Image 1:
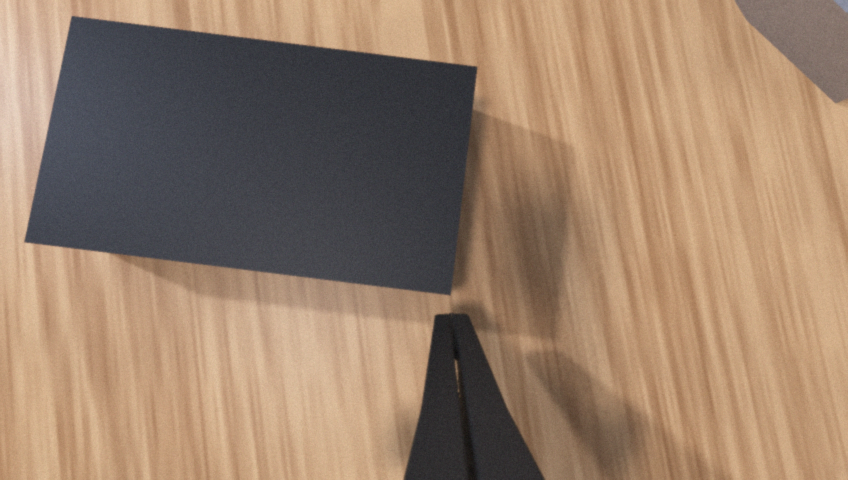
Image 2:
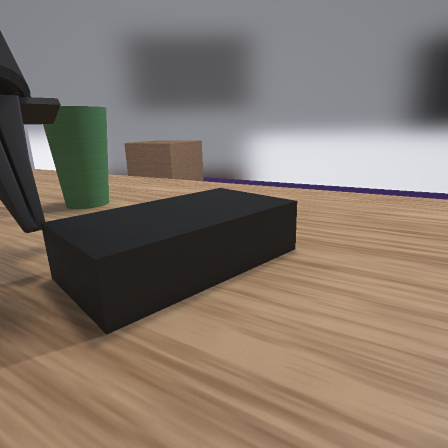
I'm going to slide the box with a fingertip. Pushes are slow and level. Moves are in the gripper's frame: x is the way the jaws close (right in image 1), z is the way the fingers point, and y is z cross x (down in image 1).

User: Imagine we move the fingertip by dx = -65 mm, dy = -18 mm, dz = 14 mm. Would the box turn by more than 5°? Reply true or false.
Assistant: false

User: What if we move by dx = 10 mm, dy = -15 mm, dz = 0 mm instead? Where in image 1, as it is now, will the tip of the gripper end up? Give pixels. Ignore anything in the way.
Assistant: [489, 279]

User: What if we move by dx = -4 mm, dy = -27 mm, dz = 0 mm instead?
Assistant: [441, 243]
